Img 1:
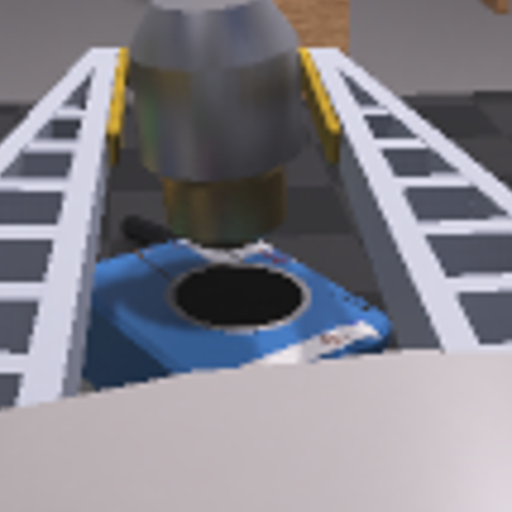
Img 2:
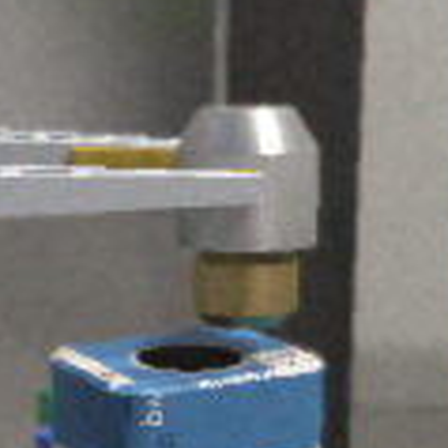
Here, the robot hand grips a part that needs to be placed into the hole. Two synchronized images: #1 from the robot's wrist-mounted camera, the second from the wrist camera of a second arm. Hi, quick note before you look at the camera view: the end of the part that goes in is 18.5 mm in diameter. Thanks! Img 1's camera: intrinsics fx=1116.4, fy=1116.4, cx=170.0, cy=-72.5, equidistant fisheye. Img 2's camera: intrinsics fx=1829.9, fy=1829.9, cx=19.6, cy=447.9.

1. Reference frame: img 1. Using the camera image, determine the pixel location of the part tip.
(228, 230)
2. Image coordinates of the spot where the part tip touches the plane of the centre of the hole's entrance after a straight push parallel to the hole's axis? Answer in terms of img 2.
(243, 357)
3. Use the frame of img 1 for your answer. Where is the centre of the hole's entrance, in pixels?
(238, 295)
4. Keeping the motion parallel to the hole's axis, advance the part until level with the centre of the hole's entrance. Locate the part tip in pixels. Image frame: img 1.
(227, 265)
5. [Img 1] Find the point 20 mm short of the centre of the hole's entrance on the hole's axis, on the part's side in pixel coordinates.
(241, 170)
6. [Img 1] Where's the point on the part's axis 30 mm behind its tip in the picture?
(212, 43)
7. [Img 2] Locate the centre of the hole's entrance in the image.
(189, 358)
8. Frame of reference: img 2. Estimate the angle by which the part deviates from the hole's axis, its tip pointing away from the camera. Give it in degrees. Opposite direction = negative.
-5
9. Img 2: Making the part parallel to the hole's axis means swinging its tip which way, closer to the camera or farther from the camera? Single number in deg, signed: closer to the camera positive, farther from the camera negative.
-5
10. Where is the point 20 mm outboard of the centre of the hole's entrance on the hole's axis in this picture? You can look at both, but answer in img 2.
(190, 246)
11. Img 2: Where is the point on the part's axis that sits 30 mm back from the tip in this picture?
(245, 150)
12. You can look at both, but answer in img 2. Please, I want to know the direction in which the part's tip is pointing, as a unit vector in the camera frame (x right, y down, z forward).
[0.02, 0.98, 0.22]
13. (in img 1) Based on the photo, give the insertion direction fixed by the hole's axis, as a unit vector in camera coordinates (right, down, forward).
[0.00, 0.98, 0.18]
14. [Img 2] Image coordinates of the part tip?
(244, 323)
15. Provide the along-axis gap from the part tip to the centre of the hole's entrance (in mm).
6 mm
